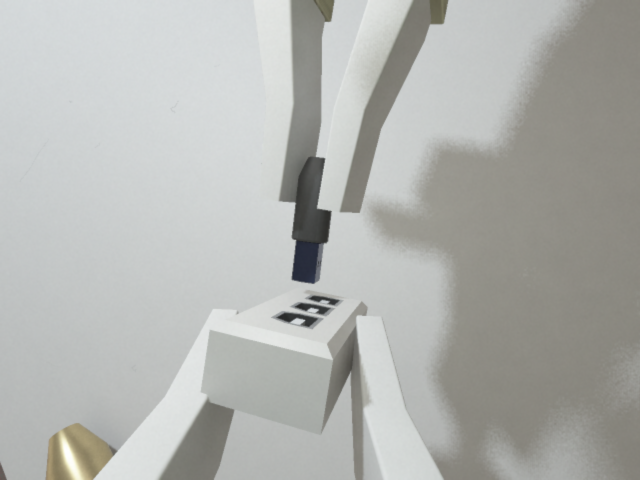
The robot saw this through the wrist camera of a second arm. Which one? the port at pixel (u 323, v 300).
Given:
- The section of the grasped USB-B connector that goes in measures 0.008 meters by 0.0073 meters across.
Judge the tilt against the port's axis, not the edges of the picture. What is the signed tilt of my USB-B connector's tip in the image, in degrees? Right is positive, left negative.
2.3°

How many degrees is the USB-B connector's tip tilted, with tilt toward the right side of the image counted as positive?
2.3°

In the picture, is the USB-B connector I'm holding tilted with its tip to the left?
No

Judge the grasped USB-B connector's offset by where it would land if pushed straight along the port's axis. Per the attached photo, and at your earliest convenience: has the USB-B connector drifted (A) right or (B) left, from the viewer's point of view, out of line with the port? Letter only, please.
B

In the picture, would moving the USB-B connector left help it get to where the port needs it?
No

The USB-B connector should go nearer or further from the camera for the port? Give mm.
Nearer, 5 mm.

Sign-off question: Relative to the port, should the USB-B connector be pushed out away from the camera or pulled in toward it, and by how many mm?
In toward the camera, 5 mm
